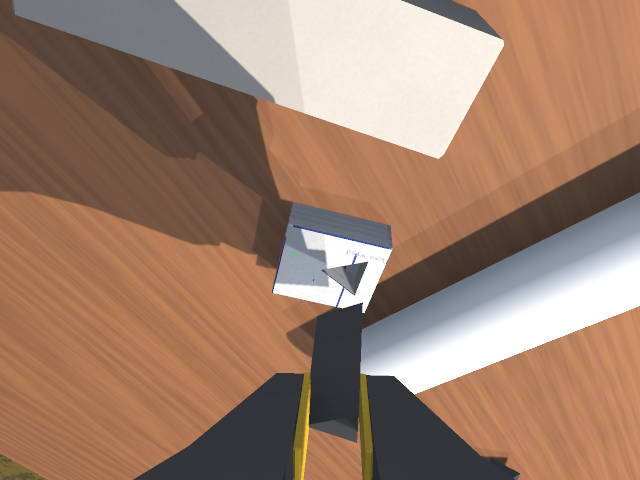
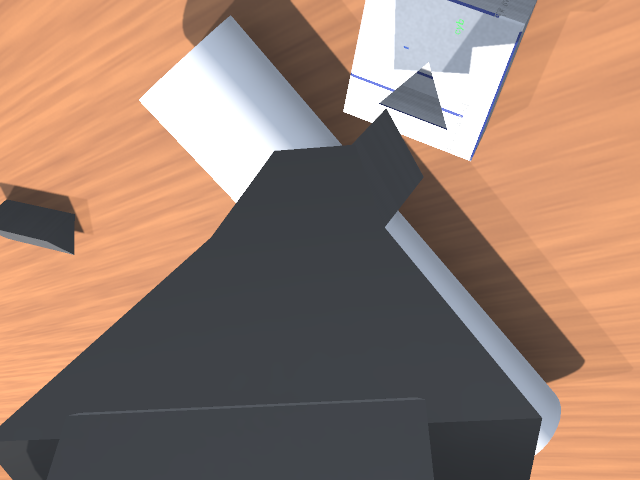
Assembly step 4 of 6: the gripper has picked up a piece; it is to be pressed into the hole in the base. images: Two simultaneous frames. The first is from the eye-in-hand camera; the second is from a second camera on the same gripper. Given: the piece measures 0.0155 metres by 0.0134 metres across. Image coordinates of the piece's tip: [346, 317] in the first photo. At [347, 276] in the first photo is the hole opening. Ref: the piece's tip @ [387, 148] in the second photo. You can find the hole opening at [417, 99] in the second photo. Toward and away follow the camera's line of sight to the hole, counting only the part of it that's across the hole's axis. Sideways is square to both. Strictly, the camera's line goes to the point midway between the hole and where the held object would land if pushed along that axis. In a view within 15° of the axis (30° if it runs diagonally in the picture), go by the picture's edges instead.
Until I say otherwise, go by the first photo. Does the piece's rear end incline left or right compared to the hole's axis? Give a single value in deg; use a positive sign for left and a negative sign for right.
+2
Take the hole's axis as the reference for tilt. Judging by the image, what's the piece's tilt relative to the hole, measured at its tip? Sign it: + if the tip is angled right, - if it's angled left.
2°
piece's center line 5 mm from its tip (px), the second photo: [375, 162]
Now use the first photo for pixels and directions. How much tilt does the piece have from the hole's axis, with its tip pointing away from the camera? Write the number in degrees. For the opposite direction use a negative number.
-7
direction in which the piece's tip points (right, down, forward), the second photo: [0.51, -0.60, 0.62]
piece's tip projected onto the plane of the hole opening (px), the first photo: [348, 276]
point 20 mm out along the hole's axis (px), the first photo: [346, 321]
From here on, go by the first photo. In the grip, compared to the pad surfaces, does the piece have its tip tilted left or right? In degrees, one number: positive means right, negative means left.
+3
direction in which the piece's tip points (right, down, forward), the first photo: [0.09, -0.69, 0.72]
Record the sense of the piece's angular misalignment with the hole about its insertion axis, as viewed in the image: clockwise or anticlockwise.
anticlockwise
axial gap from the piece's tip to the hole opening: 18.6 mm
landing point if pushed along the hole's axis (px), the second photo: [417, 99]
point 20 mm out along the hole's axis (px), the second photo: [385, 152]
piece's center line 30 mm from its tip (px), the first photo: [340, 413]
